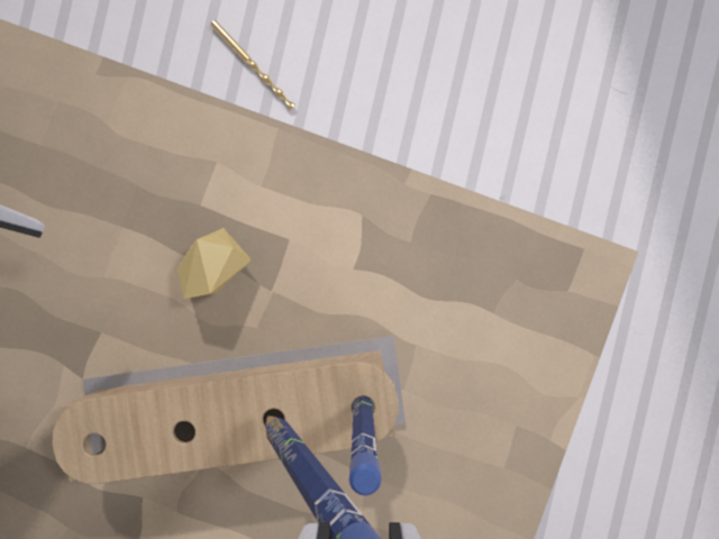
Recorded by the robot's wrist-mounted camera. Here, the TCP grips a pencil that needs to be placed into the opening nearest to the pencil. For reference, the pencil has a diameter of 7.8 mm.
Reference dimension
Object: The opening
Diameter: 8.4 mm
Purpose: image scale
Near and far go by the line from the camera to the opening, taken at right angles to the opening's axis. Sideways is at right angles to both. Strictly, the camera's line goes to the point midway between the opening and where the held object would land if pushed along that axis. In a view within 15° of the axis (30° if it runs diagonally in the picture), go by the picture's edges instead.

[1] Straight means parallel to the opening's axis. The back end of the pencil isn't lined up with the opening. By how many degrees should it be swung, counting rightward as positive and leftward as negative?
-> -17°

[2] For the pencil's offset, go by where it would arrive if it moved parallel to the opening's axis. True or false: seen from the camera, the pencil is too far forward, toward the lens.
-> True

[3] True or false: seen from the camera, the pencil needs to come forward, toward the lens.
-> False

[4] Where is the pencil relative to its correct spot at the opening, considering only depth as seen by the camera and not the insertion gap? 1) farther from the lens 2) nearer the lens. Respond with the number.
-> 2

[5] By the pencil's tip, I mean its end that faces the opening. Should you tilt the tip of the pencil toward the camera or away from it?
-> toward
